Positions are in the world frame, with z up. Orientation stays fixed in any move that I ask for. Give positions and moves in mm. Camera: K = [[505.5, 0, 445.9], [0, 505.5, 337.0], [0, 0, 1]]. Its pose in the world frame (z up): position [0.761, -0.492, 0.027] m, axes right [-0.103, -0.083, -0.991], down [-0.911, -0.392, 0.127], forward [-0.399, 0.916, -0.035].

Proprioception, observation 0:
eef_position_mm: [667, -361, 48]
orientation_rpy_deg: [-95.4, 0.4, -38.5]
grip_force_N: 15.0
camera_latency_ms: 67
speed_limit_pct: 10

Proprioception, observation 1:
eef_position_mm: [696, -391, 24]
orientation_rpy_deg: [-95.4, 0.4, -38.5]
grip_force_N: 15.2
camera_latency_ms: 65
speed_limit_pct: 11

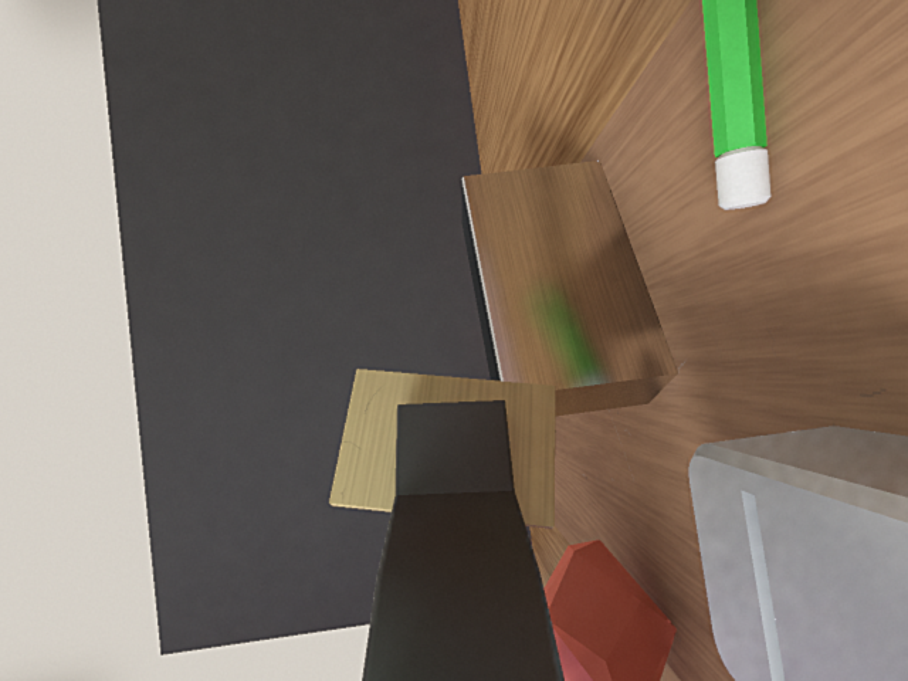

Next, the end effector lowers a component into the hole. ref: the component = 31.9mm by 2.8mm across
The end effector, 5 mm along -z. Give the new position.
[696, -391, 19]
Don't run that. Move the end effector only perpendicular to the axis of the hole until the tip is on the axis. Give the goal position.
[694, -431, 24]
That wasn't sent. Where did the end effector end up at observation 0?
[667, -361, 48]
